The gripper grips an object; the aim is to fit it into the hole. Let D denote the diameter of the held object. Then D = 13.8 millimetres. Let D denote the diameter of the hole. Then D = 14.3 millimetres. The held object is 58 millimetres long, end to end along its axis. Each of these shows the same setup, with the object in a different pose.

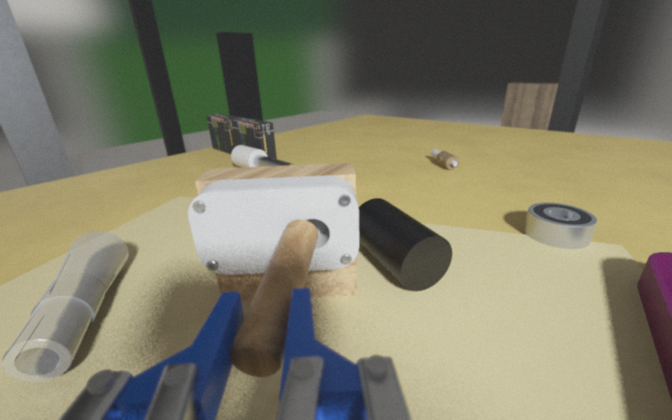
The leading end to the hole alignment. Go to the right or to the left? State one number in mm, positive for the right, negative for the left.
+4.4

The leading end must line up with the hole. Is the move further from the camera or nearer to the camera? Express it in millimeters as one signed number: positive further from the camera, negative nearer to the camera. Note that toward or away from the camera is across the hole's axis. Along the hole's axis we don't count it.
+1.2

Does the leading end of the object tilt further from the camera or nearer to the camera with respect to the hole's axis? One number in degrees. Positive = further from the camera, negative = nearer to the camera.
-8

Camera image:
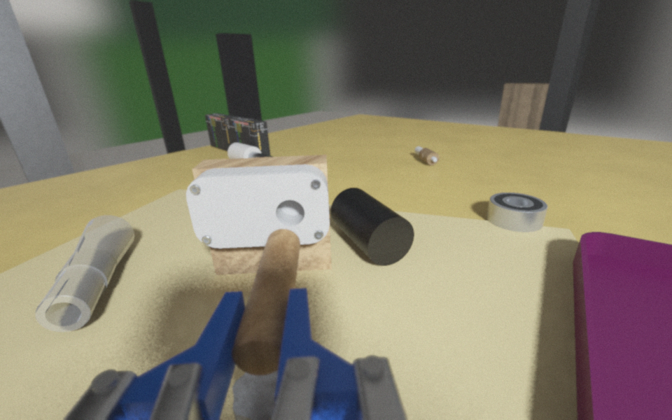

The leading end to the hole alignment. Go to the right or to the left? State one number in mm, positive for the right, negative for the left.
0.0

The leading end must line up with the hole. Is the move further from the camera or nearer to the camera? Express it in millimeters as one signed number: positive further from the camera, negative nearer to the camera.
0.0

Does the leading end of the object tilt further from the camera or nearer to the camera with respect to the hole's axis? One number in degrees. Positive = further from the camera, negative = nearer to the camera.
0

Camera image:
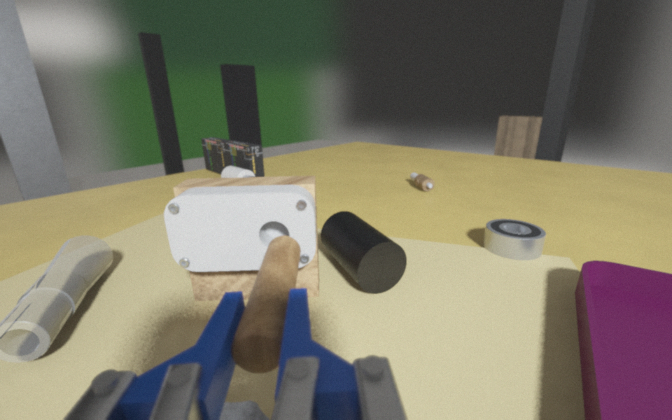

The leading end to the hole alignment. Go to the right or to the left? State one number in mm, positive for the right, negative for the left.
-6.1

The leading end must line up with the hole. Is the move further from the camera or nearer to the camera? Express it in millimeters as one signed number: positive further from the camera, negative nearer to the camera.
+2.9

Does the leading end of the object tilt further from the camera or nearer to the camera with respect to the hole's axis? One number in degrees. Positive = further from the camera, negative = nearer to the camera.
0

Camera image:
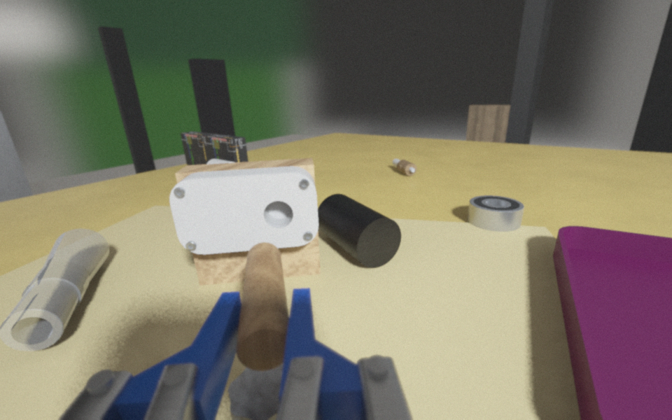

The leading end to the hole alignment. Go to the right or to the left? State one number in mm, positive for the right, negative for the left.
+3.3

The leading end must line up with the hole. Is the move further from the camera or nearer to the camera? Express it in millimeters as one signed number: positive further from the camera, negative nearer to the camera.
-9.1

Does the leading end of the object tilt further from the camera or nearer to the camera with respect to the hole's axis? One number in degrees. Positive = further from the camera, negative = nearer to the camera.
+6

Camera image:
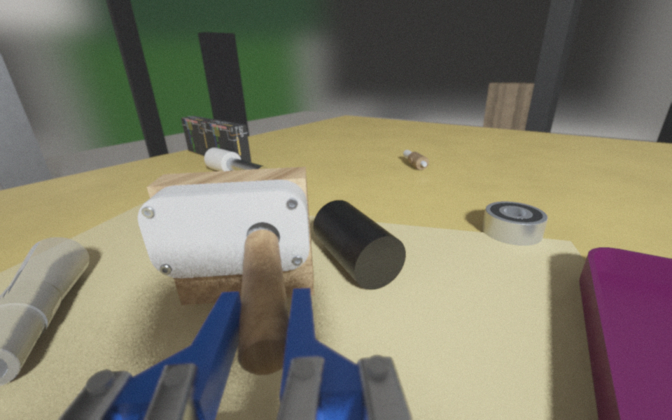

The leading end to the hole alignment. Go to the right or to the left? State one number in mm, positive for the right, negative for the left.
-0.1

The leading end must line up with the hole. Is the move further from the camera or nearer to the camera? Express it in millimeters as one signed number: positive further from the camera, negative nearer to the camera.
-0.2

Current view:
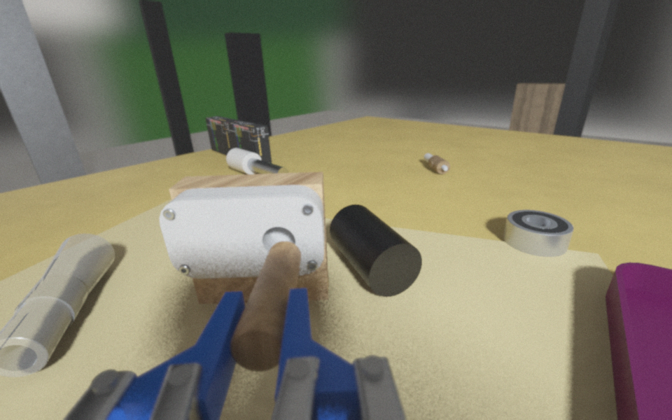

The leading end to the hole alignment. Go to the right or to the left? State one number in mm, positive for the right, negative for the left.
-4.1

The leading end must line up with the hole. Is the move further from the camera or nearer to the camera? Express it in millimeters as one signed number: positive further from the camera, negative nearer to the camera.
-2.6

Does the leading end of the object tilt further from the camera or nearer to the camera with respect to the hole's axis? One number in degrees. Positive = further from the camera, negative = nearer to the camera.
+9

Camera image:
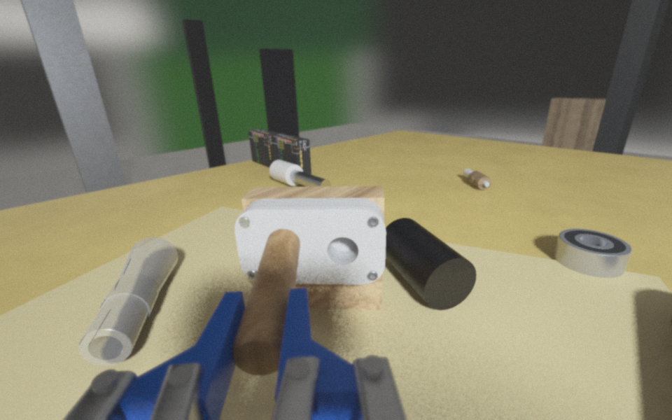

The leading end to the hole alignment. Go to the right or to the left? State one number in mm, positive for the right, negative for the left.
+25.5

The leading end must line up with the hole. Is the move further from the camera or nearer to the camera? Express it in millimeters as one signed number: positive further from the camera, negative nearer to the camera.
+3.3

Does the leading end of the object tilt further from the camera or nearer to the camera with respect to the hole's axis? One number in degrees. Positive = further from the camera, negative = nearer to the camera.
0

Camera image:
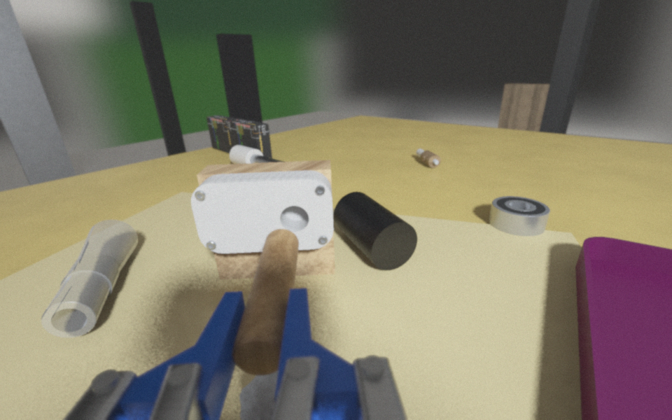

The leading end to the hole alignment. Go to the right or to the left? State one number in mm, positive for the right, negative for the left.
+3.2

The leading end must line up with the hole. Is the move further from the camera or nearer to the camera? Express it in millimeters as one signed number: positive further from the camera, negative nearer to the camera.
+2.2
